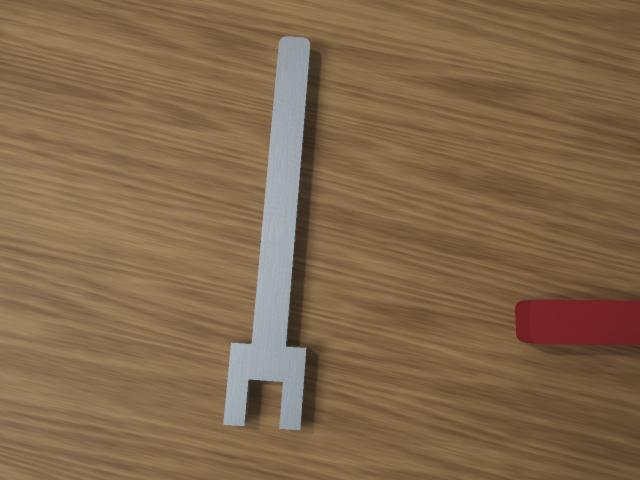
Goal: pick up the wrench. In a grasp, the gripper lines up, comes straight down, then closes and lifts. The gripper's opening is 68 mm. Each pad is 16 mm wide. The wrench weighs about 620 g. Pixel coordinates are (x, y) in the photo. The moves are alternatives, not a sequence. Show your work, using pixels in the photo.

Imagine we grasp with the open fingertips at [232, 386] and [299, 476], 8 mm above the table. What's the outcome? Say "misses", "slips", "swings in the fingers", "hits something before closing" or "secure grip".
Way in: a finger hits the wrench at [241, 378].
Answer: hits something before closing

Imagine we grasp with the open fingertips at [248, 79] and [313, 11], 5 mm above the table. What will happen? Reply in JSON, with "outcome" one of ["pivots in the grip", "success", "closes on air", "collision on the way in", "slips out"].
Way in: clear.
The fingers overlap it by 8 mm from their tips.
They meet a corner or a slope.
That's too steep for friction to hold.
Answer: {"outcome": "slips out"}

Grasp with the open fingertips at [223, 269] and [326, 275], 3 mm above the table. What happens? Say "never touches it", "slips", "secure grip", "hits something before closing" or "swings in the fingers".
Way in: clear.
The fingers overlap it by 10 mm from their tips.
Width at the pads: 21 mm
Once gripped, the pads press on it head-on.
Weight: about 620 g
Center of mass: [278, 240], 20 mm horizontally from the middle of where it's gripped
The pads can hold that.
Answer: secure grip

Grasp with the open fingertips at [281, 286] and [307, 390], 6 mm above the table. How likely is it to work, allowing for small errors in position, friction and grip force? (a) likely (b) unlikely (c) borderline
Way in: a finger hits the wrench at [302, 393].
Answer: b

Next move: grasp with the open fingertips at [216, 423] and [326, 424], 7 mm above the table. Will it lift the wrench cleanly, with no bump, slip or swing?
Way in: clear.
The fingers overlap it by 5 mm from their tips.
Width at the pads: 47 mm
Once gripped, the pads press on it head-on.
Weight: about 620 g
Center of mass: [278, 240], 113 mm horizontally from the middle of where it's gripped
That's more twist than the pads can resist.
Answer: No.

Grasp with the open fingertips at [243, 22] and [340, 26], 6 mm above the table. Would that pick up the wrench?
Way in: clear.
Between the pads: nothing. They close 5 mm to the side of it.
Answer: No.

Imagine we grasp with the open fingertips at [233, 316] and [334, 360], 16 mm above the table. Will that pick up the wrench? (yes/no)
Way in: clear.
Between the pads: nothing. They close 3 mm short of it.
Answer: no

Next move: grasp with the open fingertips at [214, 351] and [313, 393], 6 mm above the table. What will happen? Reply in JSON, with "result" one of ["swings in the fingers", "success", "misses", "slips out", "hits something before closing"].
Way in: clear.
The fingers overlap it by 7 mm from their tips.
Width at the pads: 55 mm
Once gripped, the pads press on it about 10° from head-on.
Weight: about 620 g
Center of mass: [278, 240], 86 mm horizontally from the middle of where it's gripped
That's more twist than the pads can resist.
Answer: {"result": "swings in the fingers"}
